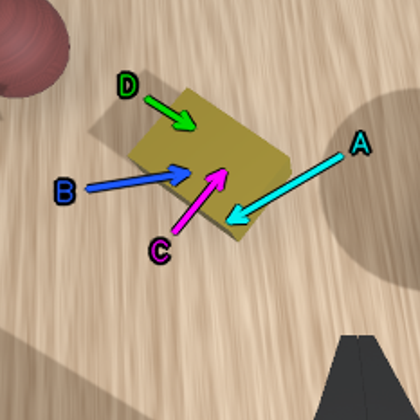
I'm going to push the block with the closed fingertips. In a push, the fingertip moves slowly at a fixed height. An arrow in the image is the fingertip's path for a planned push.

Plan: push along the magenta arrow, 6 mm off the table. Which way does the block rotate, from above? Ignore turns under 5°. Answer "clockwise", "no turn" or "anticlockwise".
anticlockwise
